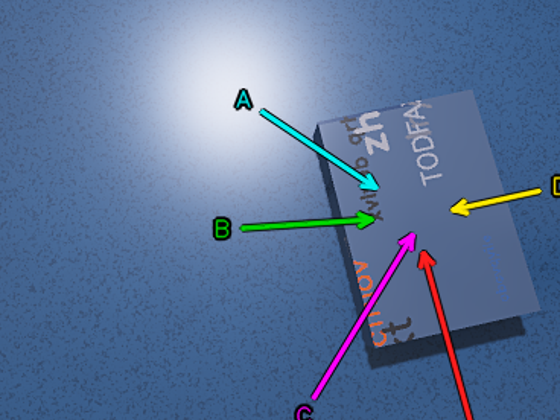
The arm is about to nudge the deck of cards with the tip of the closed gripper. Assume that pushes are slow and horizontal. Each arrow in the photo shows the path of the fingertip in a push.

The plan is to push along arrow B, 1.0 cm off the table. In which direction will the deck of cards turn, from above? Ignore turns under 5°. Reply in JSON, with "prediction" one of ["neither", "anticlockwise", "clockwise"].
{"prediction": "neither"}
